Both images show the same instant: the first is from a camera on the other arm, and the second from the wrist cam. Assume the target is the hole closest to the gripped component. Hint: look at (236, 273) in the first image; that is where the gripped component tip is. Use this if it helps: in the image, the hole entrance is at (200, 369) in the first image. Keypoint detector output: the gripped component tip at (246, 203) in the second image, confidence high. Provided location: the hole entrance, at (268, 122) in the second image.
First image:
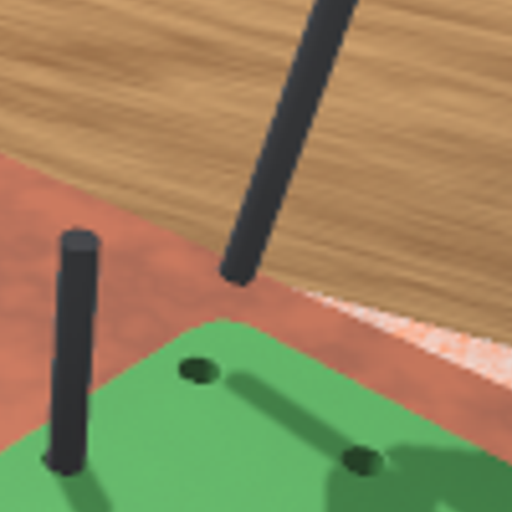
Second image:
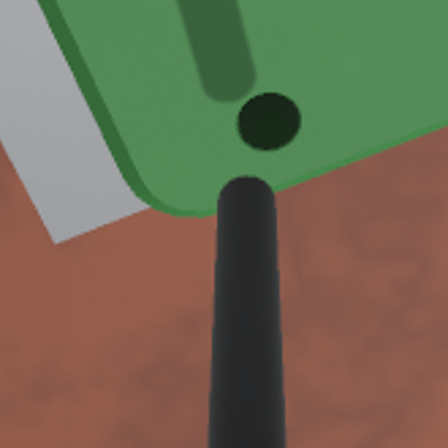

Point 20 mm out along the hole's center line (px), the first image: (212, 252)
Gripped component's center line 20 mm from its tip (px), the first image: (278, 159)
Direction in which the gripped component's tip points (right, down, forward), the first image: [-0.22, 0.74, 0.63]
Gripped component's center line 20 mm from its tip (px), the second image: (246, 296)
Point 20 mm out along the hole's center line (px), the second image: (298, 229)
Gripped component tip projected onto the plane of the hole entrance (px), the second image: (227, 120)
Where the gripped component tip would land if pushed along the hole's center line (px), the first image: (226, 364)

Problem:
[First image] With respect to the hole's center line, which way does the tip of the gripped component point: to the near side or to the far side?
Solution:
Far side

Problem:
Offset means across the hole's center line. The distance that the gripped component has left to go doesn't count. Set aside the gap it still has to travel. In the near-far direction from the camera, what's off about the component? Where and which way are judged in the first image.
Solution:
It's too far from the camera.

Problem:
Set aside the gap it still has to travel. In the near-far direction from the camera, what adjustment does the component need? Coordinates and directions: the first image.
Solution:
Move it nearer the camera.

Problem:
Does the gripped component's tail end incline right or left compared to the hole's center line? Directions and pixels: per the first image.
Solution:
Right

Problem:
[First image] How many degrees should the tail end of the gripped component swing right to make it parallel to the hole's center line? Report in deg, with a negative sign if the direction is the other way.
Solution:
-11
